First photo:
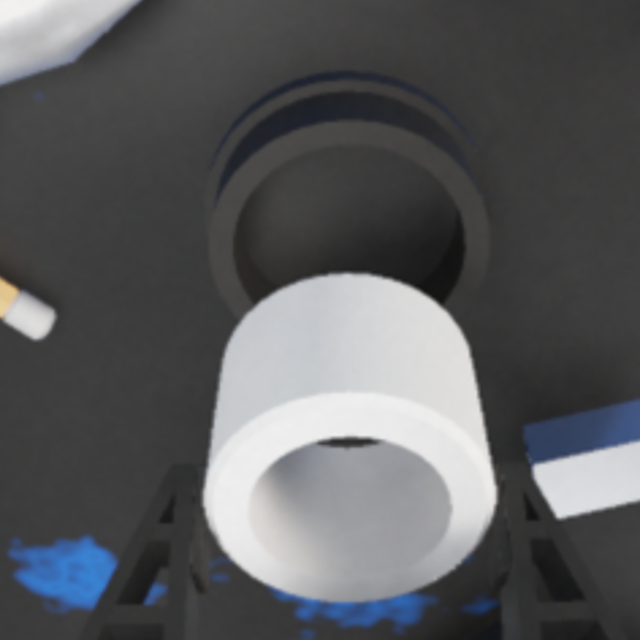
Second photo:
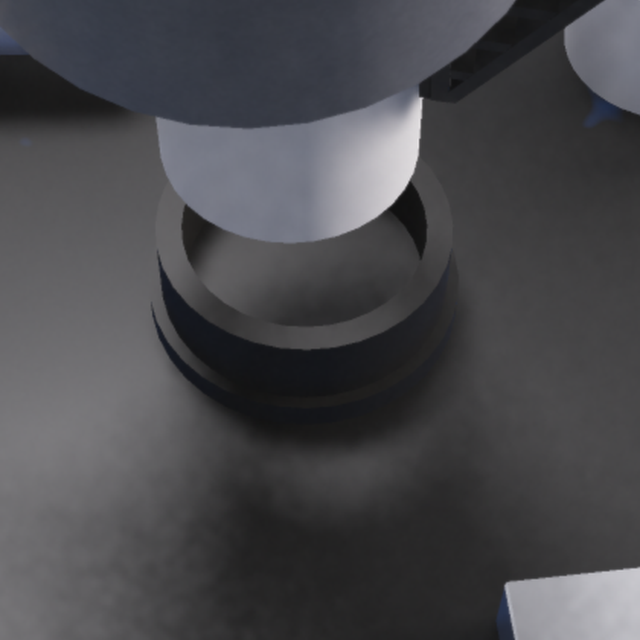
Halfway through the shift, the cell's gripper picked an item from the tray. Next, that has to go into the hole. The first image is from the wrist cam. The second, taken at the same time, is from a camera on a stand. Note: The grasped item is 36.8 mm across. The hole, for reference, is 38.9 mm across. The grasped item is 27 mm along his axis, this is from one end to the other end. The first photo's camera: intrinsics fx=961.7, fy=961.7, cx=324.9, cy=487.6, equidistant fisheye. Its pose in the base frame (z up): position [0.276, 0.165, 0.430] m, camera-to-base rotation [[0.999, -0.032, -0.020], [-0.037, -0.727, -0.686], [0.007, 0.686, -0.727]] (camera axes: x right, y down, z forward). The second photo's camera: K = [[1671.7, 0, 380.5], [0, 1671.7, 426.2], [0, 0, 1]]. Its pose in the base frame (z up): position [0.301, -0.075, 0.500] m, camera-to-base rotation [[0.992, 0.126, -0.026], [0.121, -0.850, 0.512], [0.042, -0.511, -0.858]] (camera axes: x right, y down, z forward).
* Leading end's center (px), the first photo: (347, 382)
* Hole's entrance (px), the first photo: (349, 251)
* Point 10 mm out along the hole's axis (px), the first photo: (351, 282)
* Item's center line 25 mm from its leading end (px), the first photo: (349, 500)
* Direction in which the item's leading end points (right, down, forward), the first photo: [0.00, -0.69, 0.73]
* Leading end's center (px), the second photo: (289, 139)
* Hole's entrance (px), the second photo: (304, 225)
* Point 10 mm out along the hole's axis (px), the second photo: (304, 185)
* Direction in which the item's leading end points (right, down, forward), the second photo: [-0.03, 0.51, 0.86]
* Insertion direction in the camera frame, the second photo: [-0.04, 0.51, 0.86]
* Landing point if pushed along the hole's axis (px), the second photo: (290, 256)
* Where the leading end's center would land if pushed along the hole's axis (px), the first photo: (343, 284)
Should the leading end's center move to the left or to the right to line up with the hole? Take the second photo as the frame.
Right
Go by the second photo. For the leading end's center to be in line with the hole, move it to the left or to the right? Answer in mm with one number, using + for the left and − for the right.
-2.2
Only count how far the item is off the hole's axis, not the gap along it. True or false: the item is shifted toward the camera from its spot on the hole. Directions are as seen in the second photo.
True
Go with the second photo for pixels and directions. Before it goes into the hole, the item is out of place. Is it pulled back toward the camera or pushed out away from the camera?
Pulled back
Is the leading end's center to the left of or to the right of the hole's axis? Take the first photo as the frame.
Left
